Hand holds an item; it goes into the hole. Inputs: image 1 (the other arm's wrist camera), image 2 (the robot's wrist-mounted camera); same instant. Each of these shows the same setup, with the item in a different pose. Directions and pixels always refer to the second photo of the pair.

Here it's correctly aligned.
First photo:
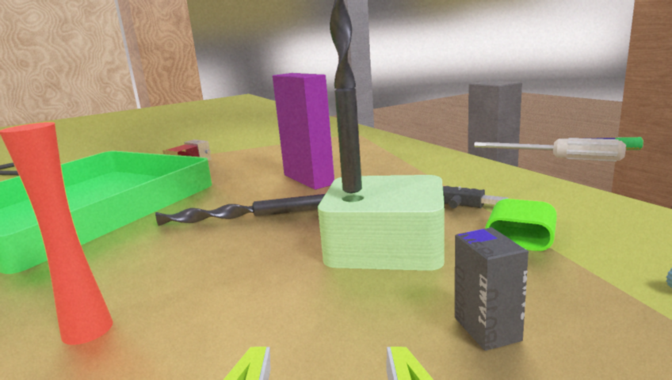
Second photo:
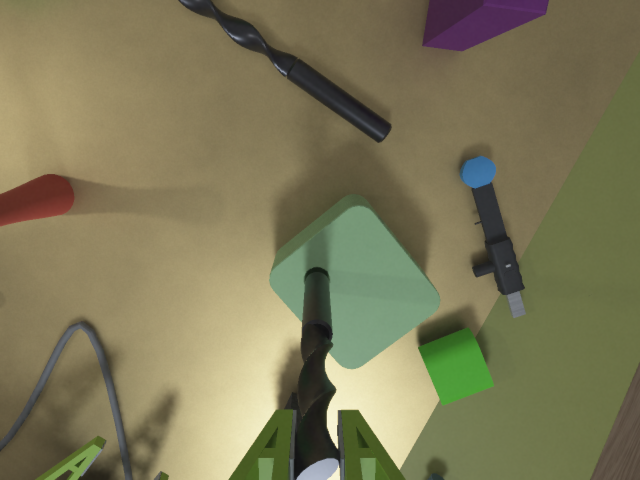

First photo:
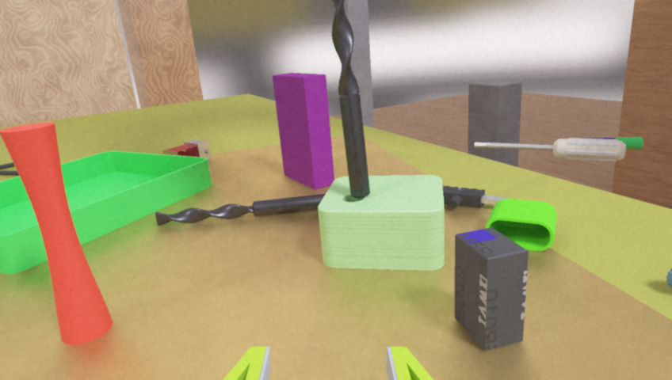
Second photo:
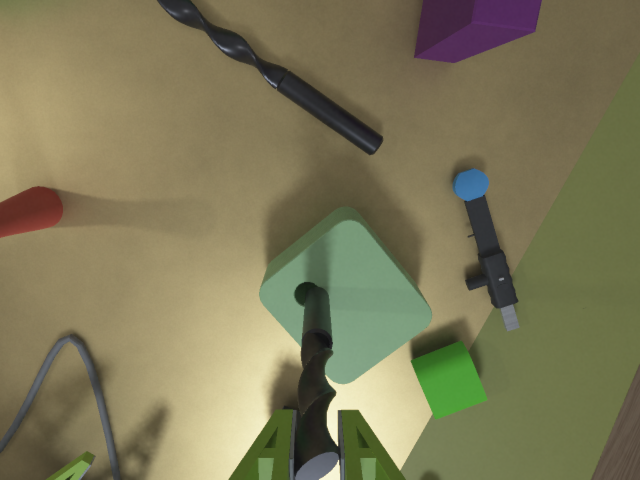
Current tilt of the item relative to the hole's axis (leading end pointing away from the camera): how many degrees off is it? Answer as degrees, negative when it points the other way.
4
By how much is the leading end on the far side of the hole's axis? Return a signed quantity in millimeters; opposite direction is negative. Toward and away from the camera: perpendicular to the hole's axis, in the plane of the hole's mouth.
1.2
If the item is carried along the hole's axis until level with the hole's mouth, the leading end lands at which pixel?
(317, 297)
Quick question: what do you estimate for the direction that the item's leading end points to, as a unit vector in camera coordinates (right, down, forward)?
[0.00, -0.16, 0.99]

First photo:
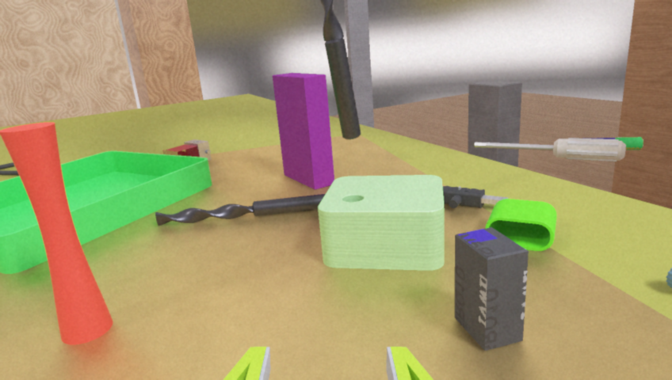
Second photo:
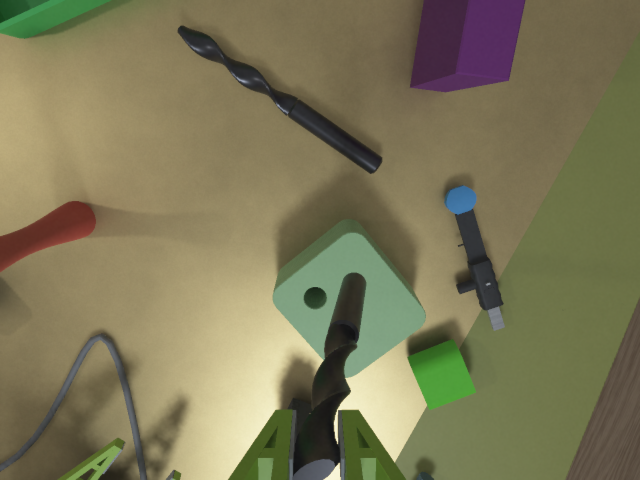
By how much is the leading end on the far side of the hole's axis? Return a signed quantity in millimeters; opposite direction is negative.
-15.2
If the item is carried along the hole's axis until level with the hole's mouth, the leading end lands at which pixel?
(350, 264)
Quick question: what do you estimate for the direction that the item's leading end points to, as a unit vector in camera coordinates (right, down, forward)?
[0.14, -0.23, 0.96]

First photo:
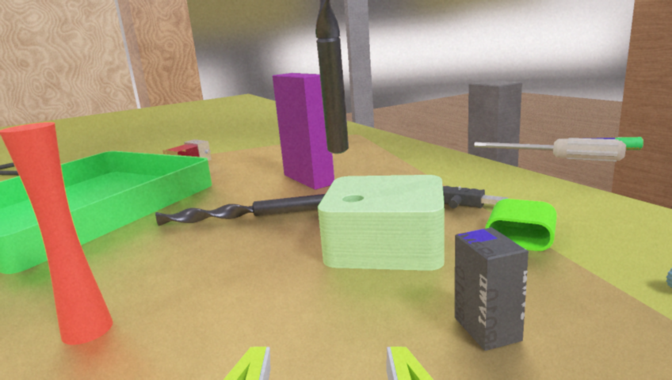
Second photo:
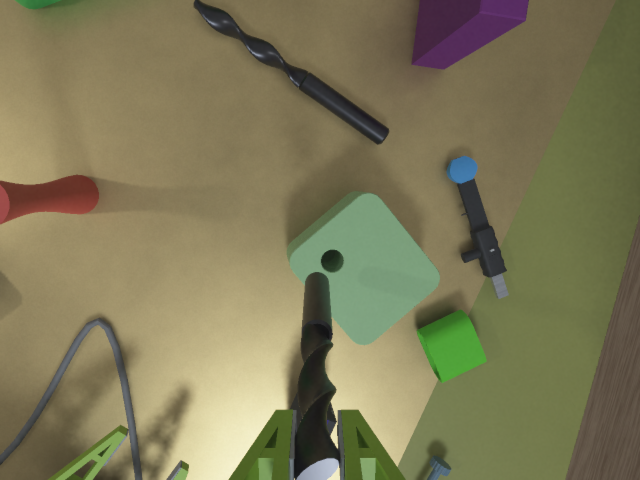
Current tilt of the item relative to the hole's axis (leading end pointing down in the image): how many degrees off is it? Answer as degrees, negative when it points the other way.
-7
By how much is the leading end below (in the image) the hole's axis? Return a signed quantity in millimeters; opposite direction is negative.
4.5
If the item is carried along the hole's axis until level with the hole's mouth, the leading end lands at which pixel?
(310, 270)
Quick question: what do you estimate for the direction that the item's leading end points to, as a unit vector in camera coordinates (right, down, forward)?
[0.00, -0.23, 0.97]

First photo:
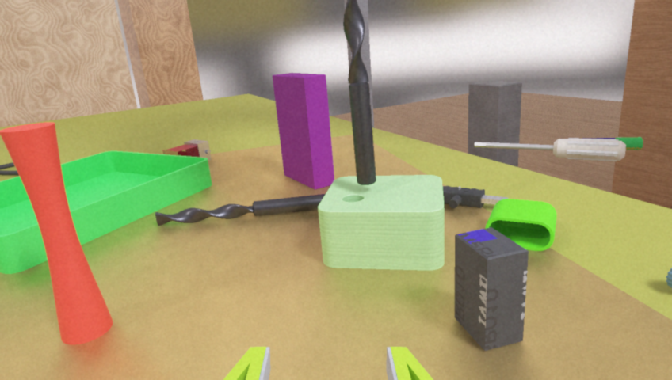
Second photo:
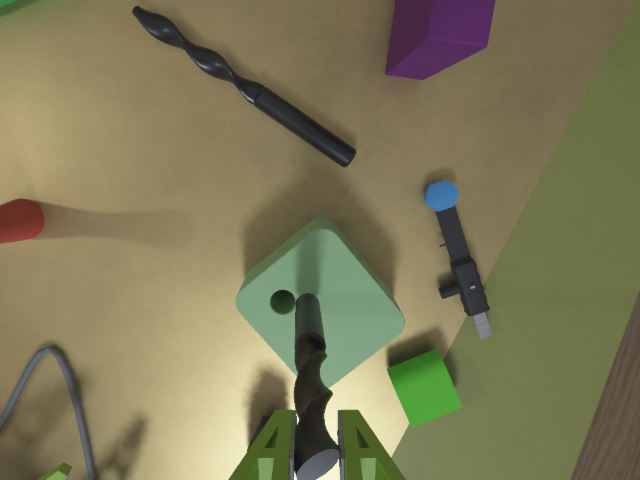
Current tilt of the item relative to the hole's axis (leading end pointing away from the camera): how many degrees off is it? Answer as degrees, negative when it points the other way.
3
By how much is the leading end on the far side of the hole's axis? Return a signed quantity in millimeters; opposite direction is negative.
-1.6
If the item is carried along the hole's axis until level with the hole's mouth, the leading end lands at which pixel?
(307, 300)
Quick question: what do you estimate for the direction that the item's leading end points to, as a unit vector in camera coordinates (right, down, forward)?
[-0.04, -0.13, 0.99]
